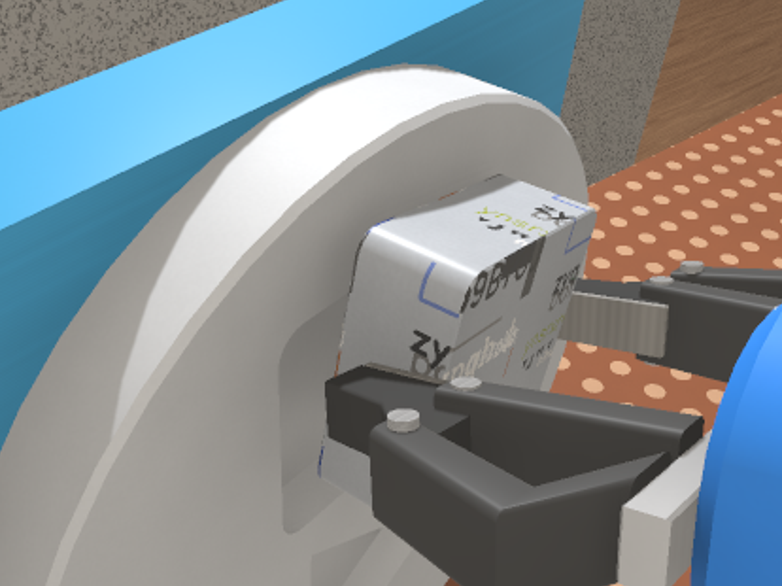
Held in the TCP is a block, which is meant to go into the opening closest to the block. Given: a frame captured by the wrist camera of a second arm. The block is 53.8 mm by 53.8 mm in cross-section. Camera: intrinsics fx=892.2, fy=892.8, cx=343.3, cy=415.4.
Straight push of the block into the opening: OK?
Not yet. Tilt the block's tail end 3° down in the image and 2° towards the camera, pivoting on its leading end. Twist it 13° counterclockwise, as seen from its tail end. Move the block 14.1 mm down in the image and 7.7 mm away from the camera. Then slide it straight in.
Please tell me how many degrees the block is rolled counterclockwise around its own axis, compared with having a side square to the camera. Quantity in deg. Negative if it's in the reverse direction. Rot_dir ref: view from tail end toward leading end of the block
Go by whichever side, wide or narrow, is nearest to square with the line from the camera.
30
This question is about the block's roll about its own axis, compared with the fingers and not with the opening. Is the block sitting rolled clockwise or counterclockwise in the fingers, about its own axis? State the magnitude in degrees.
0°
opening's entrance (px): (374, 380)
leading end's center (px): (412, 323)
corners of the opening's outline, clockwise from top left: (277, 341), (469, 208), (440, 407), (283, 545)
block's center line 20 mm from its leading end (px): (499, 364)
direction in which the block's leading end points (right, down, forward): [-0.80, -0.44, 0.41]
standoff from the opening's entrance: 4.9 mm
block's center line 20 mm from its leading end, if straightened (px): (496, 368)
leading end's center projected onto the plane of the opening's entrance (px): (393, 313)
